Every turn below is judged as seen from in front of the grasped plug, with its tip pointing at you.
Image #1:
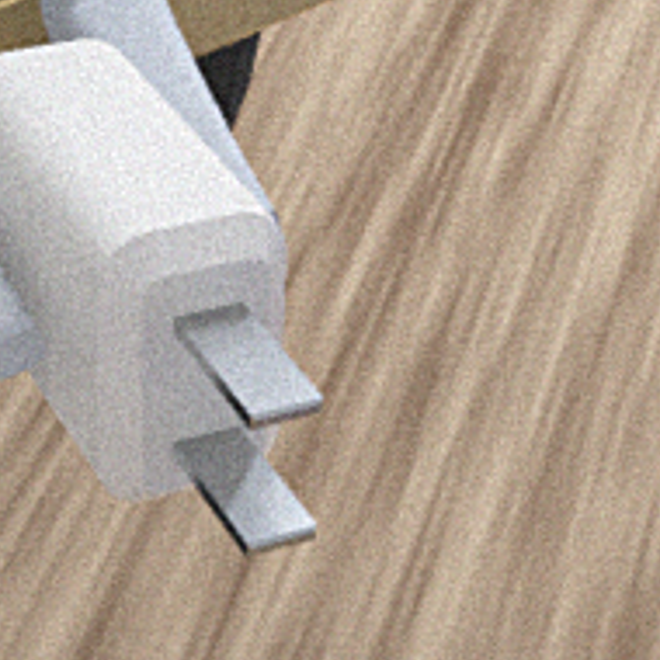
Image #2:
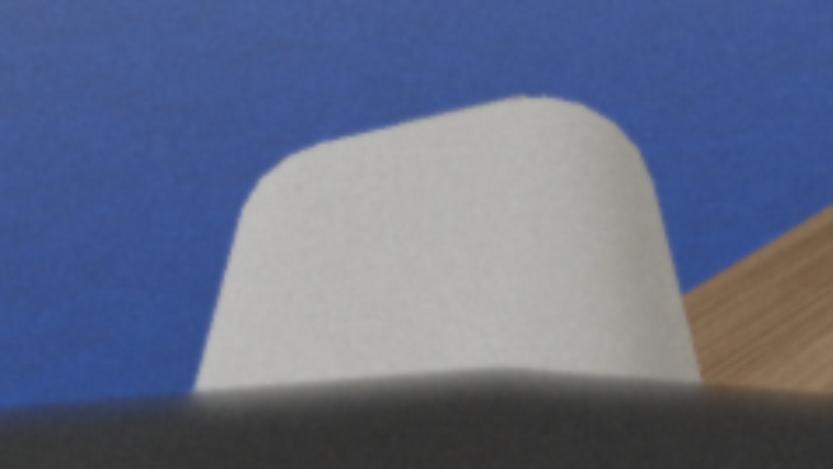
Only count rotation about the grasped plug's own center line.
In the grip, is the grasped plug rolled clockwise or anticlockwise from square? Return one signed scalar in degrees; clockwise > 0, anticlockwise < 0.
14

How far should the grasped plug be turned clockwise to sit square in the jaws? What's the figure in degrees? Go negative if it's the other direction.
-14
